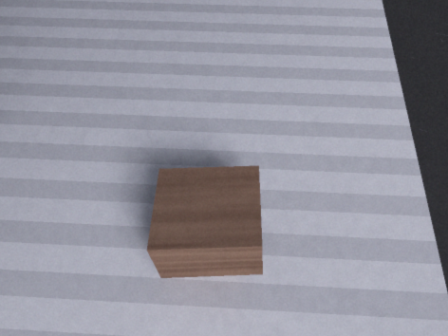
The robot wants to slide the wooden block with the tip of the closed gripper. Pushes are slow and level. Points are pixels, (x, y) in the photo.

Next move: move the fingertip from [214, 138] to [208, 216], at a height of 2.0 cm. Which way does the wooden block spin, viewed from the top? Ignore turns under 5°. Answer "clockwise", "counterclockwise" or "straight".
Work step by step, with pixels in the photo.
In the photo, it goes mostly down.
The center of mass is at [210, 221]. Projected to the push's height, it's at [208, 212].
The push's line passes through the center of mass.
Pushing down, through the center of mass, slides it with almost no turn.
Answer: straight
